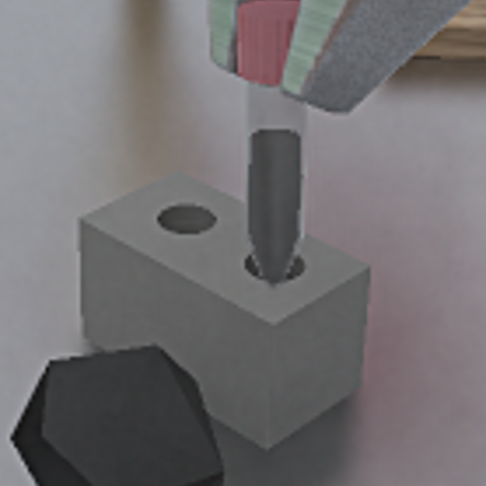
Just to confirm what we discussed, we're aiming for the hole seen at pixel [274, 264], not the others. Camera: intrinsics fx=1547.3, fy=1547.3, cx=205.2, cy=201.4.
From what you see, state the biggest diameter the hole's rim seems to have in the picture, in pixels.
61

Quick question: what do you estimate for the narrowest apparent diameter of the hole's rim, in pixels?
33

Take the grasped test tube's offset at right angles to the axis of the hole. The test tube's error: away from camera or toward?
Toward the camera.

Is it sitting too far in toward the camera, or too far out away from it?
Too far in toward the camera

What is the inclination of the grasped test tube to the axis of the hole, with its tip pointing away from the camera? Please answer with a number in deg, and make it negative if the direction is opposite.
-8

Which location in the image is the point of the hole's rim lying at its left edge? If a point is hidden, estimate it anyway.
(244, 263)

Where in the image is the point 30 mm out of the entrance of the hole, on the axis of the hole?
(282, 104)

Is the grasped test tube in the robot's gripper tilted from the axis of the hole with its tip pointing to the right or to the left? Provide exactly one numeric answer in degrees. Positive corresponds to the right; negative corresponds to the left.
2

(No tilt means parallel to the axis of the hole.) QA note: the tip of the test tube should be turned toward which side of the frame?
Left

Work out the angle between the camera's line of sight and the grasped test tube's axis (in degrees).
65

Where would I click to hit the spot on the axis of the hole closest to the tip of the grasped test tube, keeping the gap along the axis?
(275, 243)

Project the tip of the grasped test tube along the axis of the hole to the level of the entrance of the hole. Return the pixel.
(271, 308)

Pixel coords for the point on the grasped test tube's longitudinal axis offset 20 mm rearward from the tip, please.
(274, 168)

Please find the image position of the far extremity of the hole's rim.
(275, 248)

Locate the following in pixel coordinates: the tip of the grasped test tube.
(272, 286)

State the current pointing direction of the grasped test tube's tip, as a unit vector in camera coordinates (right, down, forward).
[0.00, 0.92, 0.38]

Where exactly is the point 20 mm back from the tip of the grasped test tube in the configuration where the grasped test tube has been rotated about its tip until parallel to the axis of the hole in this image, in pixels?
(278, 176)

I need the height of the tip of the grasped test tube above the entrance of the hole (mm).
4.2
